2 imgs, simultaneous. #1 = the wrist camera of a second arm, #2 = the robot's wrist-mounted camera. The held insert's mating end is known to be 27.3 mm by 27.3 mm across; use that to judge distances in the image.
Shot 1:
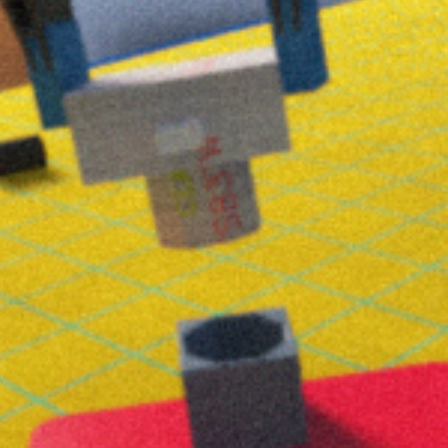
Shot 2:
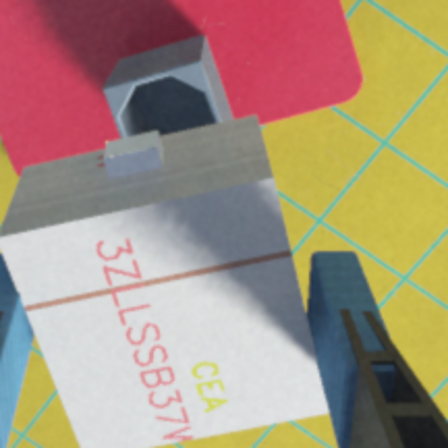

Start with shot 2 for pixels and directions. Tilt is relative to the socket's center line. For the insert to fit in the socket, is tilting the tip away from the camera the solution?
Yes
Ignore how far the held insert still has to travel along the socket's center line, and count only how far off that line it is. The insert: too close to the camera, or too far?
Too far
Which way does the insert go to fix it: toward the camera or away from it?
Toward the camera, 2.7 mm.
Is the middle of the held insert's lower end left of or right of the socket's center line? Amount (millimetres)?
Right, 4.8 mm
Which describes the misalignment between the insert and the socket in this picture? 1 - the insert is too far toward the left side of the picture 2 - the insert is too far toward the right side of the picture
2
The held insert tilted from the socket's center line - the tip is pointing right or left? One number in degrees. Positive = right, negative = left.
-7
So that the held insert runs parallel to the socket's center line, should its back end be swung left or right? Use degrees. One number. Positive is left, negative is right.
+7
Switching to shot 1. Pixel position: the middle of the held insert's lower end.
(211, 235)
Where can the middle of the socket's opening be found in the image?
(235, 336)
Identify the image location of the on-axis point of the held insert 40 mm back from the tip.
(181, 85)
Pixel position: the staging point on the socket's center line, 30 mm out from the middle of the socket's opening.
(222, 235)
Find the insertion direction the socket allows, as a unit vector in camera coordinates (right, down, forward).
[0.08, 0.91, 0.42]
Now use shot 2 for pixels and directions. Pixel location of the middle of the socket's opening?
(167, 122)
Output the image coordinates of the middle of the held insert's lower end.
(171, 183)
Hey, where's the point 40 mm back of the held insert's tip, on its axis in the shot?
(172, 311)
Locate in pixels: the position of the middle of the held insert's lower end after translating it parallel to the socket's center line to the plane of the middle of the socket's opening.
(181, 134)
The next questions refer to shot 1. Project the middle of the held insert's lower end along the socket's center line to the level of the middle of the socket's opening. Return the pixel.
(224, 330)
